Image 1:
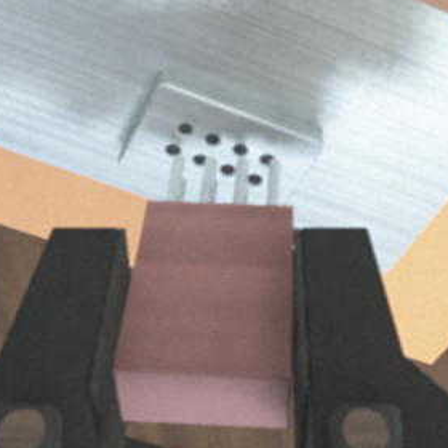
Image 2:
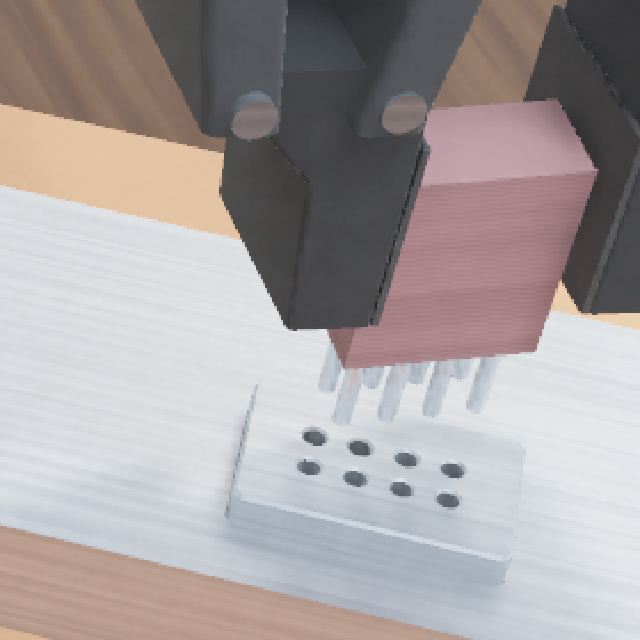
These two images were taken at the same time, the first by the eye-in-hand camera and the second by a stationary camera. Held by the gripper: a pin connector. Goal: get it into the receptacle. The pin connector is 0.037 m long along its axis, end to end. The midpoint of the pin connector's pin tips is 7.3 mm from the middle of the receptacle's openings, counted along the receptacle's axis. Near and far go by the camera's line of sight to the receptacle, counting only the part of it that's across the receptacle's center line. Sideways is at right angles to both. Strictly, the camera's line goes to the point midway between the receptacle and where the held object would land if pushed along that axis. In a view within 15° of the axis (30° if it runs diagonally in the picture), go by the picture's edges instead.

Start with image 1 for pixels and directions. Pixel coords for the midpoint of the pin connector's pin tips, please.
(227, 172)

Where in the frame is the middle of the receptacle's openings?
(220, 155)

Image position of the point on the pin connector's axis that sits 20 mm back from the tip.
(215, 280)

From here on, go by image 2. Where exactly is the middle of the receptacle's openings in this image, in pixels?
(381, 467)

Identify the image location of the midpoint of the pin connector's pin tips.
(400, 396)

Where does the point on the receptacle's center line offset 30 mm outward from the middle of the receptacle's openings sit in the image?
(446, 258)

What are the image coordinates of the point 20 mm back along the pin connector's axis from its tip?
(441, 264)

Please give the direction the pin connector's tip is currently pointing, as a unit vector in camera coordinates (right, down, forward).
[-0.03, 0.69, 0.73]

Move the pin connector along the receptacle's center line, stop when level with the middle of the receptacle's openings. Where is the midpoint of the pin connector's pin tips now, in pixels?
(385, 445)

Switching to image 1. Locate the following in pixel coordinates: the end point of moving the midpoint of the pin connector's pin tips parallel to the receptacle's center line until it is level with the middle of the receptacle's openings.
(229, 141)

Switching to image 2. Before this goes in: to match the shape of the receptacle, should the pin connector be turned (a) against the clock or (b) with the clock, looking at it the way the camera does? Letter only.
b

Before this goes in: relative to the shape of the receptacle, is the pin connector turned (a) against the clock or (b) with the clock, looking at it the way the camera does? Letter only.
a

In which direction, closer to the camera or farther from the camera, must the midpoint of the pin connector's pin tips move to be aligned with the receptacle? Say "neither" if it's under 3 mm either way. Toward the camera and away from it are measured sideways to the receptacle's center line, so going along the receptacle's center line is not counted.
Closer

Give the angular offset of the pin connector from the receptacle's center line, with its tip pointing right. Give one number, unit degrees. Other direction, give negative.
0

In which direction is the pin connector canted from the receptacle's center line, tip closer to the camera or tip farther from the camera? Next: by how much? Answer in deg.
4° farther

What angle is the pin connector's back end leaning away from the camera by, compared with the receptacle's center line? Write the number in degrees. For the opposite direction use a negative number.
-4

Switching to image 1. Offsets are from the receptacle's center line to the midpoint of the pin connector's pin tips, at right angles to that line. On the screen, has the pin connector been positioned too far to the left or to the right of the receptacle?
It has been positioned too far to the right.

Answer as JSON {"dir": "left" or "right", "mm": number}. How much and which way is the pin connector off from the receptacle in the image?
{"dir": "right", "mm": 1}

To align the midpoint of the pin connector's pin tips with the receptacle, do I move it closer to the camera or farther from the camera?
Farther

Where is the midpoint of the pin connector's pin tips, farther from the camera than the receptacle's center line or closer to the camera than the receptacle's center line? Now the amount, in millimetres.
3 mm closer
